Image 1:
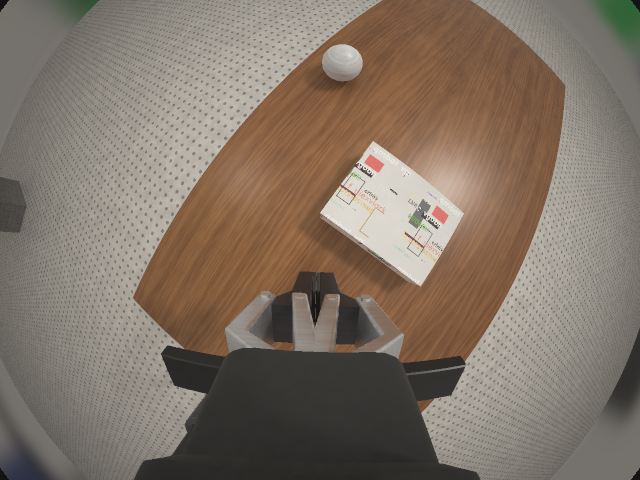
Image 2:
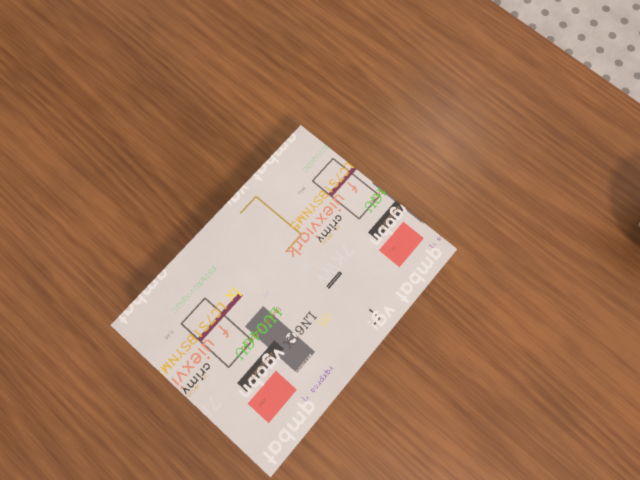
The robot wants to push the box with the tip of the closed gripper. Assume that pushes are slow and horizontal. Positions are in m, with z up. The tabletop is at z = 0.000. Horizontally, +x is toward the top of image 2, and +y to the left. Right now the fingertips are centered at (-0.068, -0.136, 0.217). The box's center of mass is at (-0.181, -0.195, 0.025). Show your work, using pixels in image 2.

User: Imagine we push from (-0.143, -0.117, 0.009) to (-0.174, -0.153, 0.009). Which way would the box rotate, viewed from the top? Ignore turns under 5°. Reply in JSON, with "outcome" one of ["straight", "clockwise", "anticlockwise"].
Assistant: Center of mass: (289, 292)
Path: (177, 240) to (228, 286)
Looking along the push, its line passes 0.022 m right of the center of mass.
Pushing on the right turns it counterclockwise.
Answer: {"outcome": "anticlockwise"}
